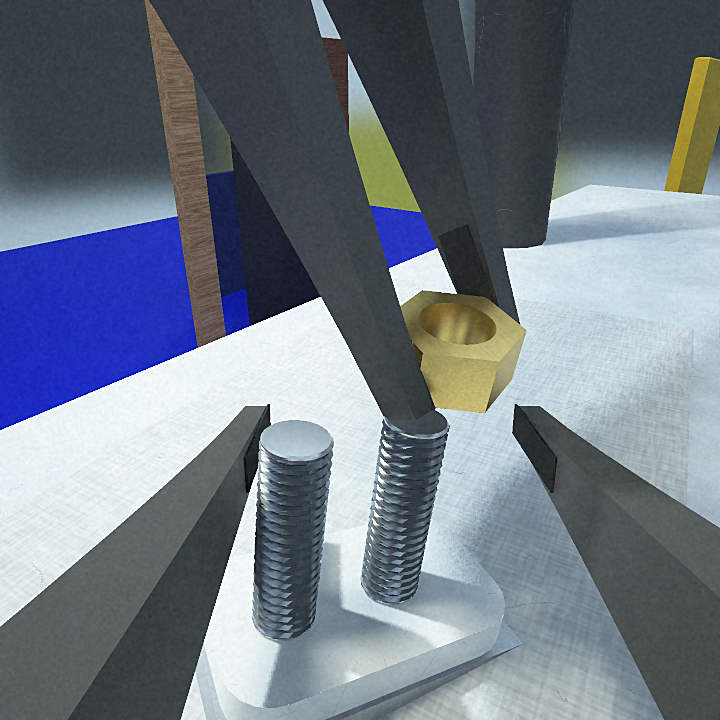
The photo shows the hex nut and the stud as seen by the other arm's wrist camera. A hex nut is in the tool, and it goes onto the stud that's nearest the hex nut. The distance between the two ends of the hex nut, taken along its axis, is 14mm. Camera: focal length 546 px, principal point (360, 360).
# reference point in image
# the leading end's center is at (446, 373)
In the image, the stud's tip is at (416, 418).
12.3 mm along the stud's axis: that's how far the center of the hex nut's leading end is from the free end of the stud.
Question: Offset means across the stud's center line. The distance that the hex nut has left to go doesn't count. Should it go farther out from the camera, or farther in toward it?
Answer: Farther in toward the camera, 1.0 mm.
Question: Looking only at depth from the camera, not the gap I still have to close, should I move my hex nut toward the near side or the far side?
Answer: Toward the near side.
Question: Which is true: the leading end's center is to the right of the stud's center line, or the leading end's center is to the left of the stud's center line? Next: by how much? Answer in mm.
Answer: Right, 4.9 mm
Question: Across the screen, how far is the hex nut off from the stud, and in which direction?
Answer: 4.9 mm to the right
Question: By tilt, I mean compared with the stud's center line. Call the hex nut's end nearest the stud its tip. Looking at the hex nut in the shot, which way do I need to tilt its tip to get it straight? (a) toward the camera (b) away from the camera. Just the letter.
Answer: a
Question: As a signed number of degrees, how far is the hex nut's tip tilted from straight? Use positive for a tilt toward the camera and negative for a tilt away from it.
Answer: -13°
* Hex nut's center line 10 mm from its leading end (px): (454, 336)
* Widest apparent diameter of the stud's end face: 62 px
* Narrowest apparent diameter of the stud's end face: 29 px
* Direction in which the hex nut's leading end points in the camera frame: [-0.08, 0.81, 0.59]
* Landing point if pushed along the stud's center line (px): (437, 420)
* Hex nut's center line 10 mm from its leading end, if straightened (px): (454, 332)
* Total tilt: 13°
